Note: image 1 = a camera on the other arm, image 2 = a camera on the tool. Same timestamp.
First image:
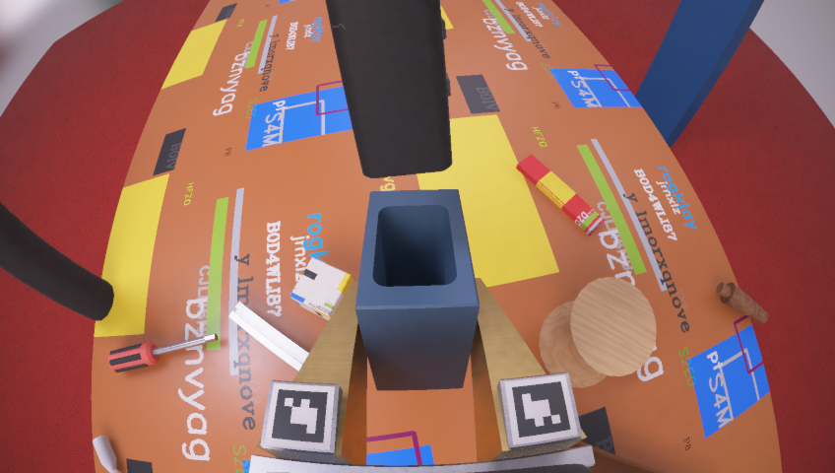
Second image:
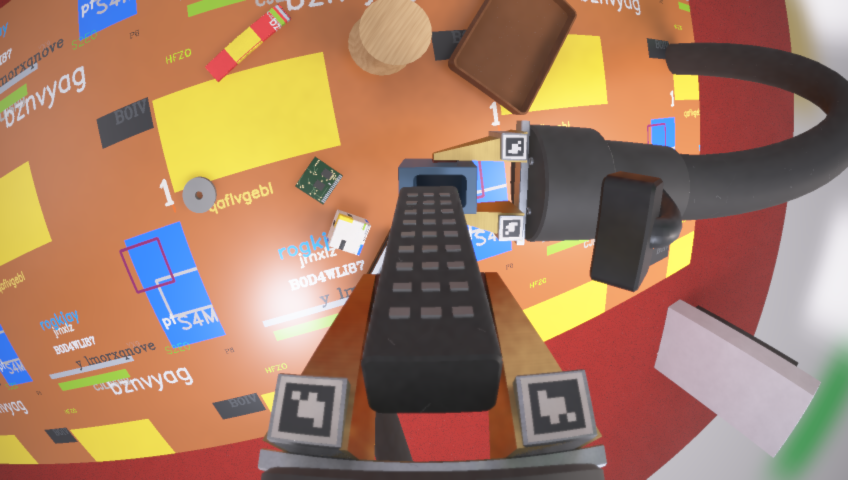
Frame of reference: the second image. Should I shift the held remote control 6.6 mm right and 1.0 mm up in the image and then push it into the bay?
Not yet. Tilt the held remote control's back end 5° up in the image, pivoting on its tip. Then make that move, and push it straight in.

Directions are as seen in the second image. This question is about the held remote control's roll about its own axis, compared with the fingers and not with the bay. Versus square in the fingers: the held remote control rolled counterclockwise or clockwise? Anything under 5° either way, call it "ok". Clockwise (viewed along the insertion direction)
ok

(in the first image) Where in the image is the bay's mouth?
(414, 240)

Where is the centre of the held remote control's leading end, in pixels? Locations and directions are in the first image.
(407, 142)

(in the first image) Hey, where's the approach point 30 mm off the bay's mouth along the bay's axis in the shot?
(411, 143)

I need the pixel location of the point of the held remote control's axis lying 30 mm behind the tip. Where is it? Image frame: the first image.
(390, 22)

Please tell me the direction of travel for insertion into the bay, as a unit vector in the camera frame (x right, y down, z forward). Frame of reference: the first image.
[0.02, 0.74, 0.67]

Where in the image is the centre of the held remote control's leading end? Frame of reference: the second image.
(428, 203)

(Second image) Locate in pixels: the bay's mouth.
(440, 191)

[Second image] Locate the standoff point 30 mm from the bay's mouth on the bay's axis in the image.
(441, 203)

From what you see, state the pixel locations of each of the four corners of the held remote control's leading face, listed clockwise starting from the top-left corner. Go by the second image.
(400, 188), (455, 187), (455, 218), (402, 219)

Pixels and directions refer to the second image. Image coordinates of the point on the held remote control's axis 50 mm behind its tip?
(429, 242)

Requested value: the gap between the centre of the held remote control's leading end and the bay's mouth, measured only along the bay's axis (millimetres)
26.8 mm

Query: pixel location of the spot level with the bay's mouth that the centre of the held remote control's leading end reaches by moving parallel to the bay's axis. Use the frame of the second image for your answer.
(429, 193)

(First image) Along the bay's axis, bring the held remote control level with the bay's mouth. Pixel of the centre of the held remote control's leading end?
(410, 225)

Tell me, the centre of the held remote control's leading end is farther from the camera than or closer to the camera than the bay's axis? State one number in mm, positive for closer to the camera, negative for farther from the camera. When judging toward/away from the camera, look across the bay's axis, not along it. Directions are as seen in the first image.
-6.6

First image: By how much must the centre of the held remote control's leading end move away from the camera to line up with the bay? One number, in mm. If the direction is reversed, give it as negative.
-6.6
